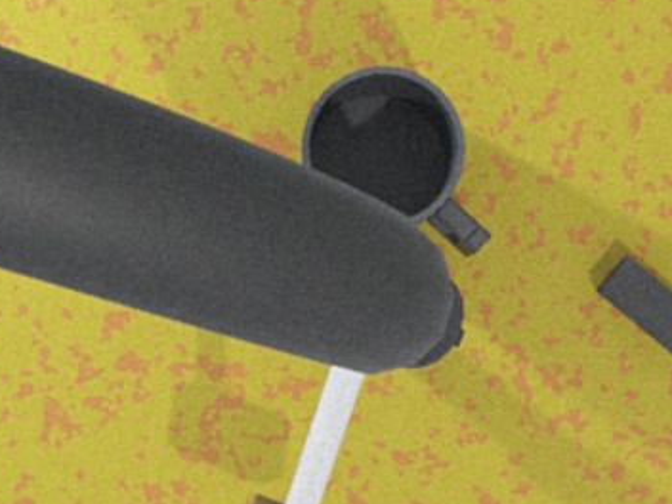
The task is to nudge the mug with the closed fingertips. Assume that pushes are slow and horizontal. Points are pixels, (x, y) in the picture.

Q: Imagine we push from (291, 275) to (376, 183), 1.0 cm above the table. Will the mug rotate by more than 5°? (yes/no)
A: no
